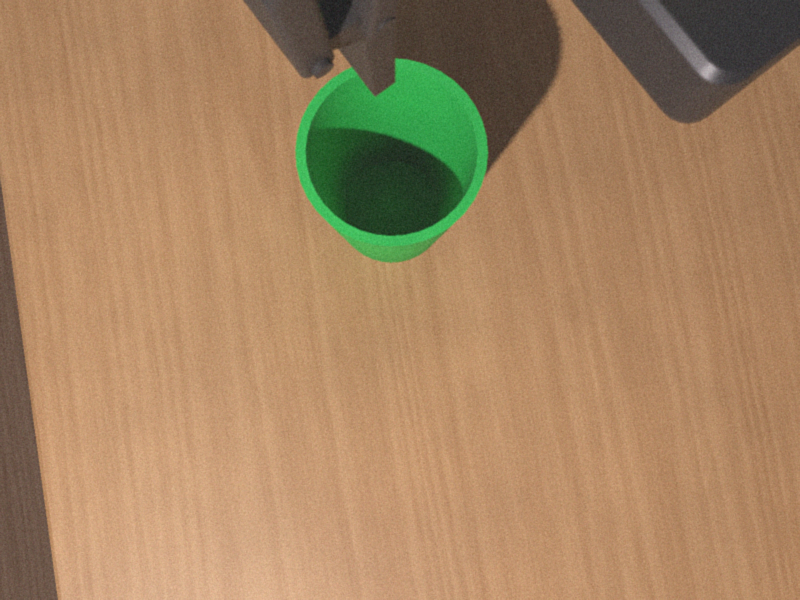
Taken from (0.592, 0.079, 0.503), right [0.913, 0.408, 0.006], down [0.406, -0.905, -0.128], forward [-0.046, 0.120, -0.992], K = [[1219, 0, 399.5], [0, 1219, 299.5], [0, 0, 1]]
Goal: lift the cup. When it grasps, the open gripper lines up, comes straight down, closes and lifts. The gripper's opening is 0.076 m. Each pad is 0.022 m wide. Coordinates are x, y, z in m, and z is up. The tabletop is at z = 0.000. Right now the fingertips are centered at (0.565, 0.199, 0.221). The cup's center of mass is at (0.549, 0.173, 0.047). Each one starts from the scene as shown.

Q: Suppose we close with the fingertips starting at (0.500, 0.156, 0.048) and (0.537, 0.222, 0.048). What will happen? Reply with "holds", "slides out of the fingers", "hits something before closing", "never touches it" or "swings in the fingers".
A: slides out of the fingers

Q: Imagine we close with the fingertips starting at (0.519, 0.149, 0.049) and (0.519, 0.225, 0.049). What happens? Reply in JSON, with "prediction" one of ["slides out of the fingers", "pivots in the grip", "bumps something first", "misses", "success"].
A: {"prediction": "bumps something first"}

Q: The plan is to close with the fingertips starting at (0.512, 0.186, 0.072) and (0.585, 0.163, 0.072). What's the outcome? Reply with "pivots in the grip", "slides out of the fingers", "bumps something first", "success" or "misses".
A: success

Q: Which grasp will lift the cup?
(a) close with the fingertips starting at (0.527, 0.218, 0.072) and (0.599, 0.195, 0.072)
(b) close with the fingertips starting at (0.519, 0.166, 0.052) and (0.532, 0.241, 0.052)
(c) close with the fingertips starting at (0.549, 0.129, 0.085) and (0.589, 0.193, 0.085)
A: (c)

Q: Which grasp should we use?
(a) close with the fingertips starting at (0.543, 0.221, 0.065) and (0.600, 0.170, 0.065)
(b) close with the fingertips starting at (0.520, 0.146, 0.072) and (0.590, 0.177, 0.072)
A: (b)
